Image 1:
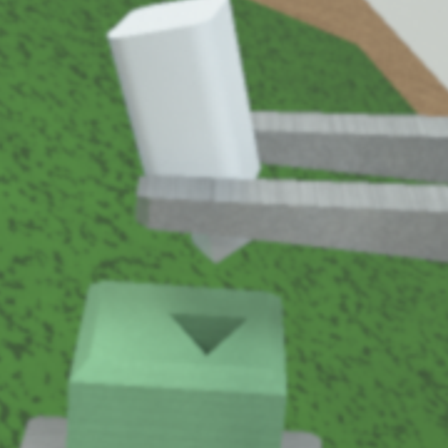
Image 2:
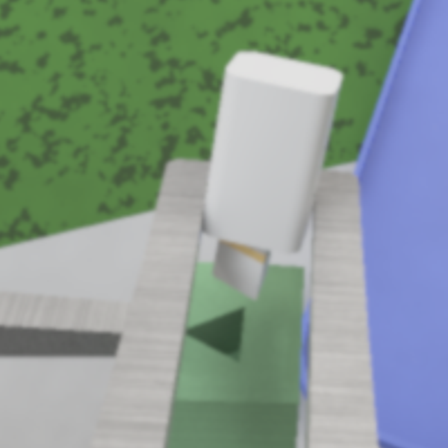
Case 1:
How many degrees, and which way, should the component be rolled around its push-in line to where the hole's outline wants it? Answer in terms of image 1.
9° counterclockwise.
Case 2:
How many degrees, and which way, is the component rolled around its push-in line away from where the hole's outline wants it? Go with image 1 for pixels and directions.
9° clockwise.
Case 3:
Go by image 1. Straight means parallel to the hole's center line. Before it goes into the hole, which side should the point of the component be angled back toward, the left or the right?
It should be angled back toward the left.
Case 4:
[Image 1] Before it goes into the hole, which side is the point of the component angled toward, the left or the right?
It's angled toward the right.
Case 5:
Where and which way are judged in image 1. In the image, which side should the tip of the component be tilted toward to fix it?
Left
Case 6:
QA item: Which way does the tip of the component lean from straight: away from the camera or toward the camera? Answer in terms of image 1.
The tip leans 7° toward the camera.
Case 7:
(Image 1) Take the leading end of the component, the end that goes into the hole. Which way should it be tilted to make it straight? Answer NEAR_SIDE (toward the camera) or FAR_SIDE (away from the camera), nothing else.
FAR_SIDE
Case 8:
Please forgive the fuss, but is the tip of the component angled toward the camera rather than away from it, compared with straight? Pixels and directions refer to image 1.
Yes
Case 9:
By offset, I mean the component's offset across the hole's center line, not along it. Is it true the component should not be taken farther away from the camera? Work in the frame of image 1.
Yes
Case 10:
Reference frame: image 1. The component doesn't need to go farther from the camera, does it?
No, it doesn't.
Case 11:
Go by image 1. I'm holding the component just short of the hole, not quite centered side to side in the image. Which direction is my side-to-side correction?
Leftward.
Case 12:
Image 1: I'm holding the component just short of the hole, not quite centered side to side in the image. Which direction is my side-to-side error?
Rightward.
